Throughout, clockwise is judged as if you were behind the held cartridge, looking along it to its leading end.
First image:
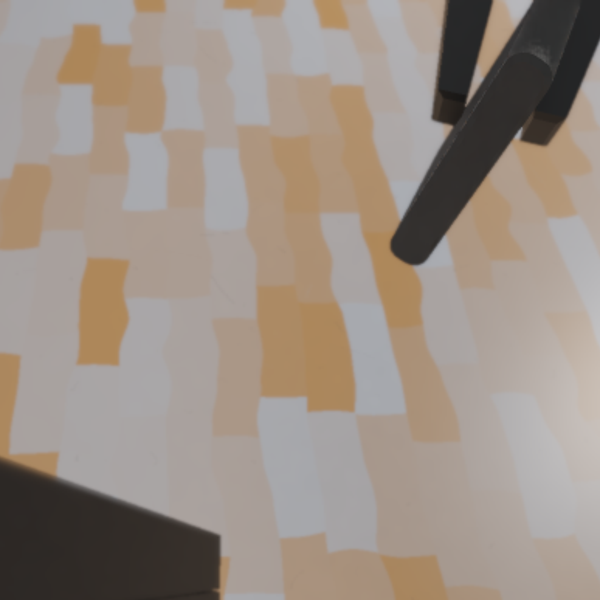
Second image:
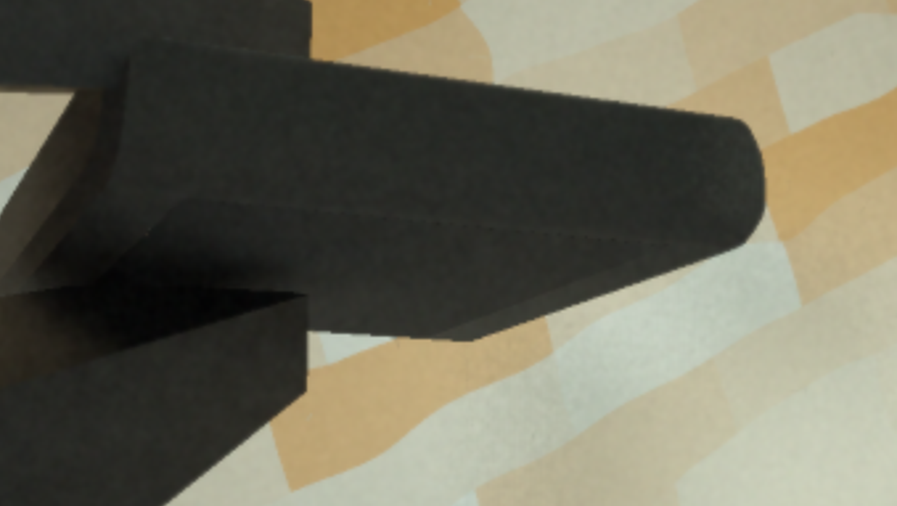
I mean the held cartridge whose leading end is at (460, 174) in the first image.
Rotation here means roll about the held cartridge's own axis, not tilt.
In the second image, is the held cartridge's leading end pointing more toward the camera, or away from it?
away
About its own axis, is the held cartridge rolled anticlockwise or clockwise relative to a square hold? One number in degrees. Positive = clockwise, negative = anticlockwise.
-16
